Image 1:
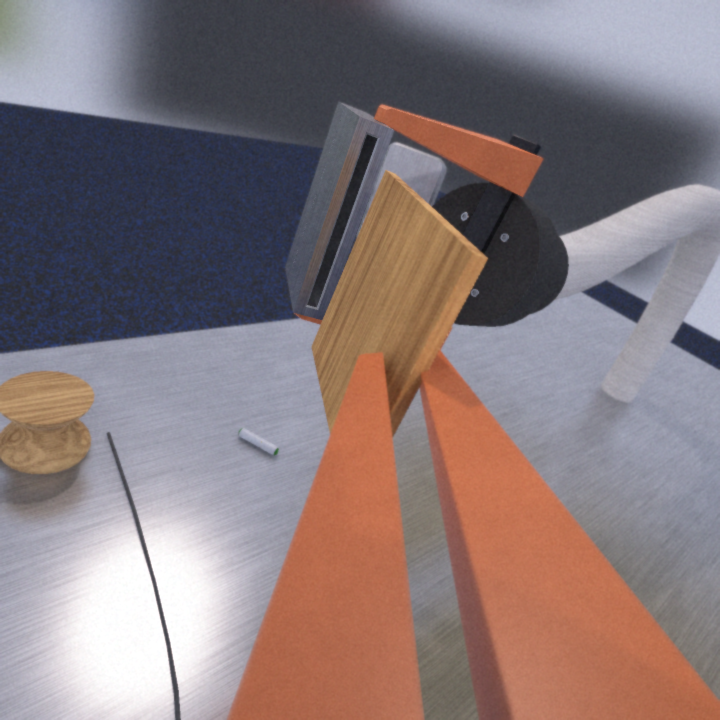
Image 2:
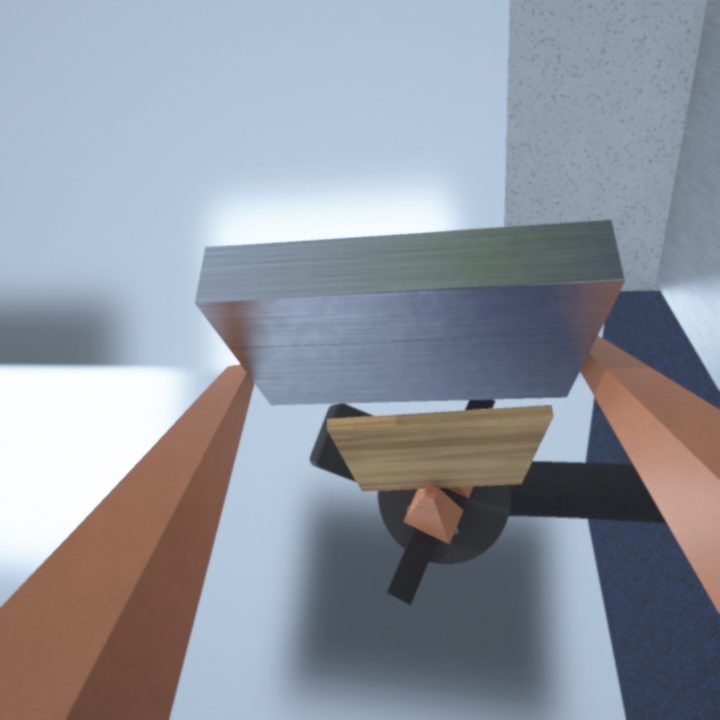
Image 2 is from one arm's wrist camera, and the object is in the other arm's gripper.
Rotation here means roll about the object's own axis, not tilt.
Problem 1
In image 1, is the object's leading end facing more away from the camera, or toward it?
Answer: Away

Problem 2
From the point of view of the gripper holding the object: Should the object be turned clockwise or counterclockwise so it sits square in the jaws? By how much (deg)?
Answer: Counterclockwise, 27.9 degrees
